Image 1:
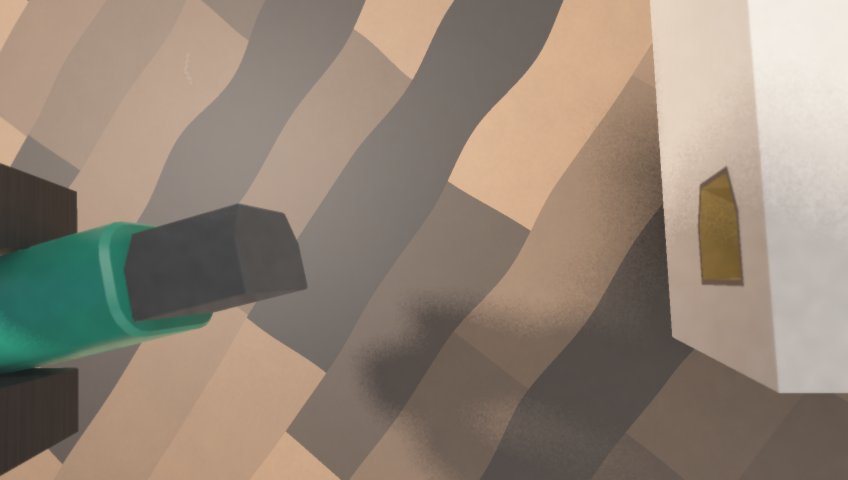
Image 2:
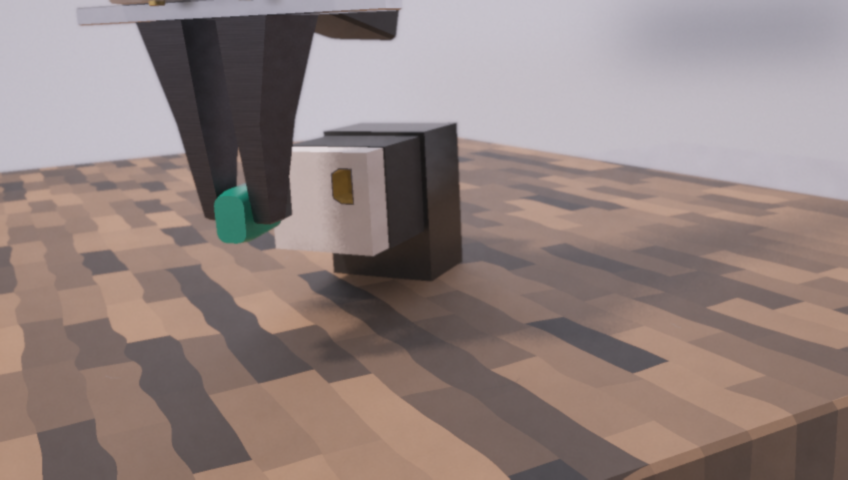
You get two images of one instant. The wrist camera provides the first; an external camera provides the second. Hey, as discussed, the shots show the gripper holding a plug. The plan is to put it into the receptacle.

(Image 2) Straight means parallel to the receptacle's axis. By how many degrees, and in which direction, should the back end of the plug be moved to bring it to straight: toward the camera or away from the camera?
11°, away from the camera
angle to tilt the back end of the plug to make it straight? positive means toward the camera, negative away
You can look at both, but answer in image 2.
-11°
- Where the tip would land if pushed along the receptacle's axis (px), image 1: [727, 224]
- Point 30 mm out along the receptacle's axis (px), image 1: [404, 246]
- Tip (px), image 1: [273, 248]
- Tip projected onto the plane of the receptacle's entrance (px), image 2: [341, 176]
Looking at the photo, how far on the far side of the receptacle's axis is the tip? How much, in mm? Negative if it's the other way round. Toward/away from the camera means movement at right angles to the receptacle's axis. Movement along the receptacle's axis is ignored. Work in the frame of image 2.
-1.0
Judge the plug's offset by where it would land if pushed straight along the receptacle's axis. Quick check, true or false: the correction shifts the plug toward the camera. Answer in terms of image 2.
False
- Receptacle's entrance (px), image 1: [716, 230]
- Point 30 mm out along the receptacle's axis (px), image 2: [301, 200]
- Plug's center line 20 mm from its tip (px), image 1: [107, 293]
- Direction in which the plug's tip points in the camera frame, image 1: [0.95, -0.24, -0.20]
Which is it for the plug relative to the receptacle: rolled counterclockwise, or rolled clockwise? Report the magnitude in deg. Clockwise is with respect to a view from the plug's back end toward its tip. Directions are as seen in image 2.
1° clockwise
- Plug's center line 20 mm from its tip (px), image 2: [256, 207]
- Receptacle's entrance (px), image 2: [342, 186]
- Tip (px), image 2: [280, 196]
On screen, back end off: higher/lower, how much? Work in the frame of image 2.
Lower, 3°
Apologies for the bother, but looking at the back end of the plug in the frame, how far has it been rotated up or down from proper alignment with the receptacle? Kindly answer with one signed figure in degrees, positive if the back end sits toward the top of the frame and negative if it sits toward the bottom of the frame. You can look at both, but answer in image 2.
-3°
